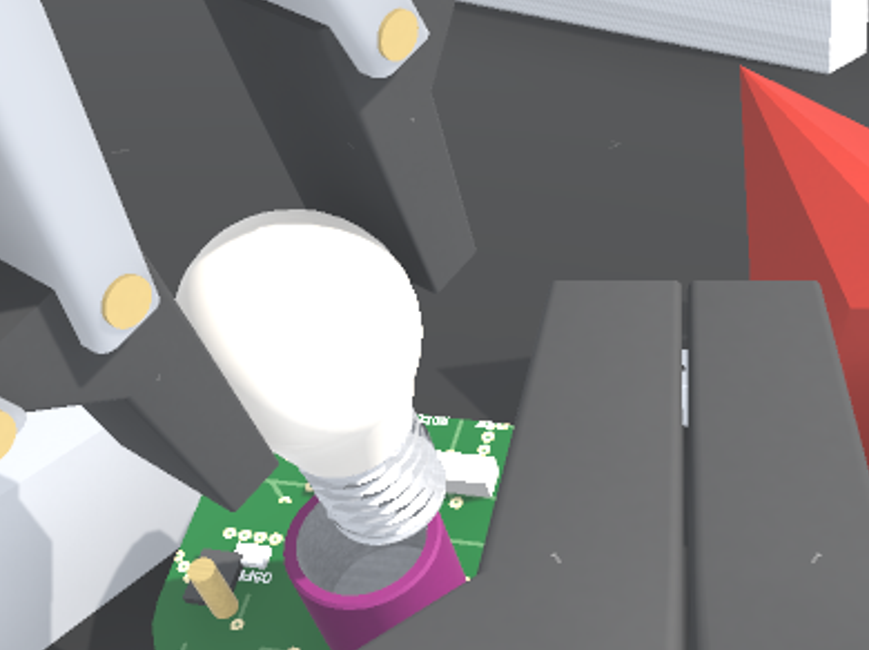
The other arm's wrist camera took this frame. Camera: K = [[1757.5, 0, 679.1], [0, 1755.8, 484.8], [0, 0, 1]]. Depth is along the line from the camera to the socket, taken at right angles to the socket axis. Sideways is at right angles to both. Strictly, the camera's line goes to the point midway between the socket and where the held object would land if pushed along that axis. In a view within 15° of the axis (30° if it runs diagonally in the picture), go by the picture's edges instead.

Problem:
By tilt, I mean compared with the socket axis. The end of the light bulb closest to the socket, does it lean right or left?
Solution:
It leans right.

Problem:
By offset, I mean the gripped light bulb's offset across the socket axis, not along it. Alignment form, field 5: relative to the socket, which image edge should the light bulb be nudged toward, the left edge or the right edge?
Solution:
Left edge

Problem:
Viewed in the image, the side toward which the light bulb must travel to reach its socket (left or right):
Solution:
Left

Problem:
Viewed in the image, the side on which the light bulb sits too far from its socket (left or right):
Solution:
Right

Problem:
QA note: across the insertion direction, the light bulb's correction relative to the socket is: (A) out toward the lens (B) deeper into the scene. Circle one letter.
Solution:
A

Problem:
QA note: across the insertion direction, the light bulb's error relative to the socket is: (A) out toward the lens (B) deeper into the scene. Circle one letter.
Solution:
B

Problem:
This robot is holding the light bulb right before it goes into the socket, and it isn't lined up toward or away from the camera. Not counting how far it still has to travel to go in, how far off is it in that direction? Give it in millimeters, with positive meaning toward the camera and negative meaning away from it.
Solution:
-2 mm

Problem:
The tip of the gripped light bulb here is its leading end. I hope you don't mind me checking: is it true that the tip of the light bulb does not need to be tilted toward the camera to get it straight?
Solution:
Yes
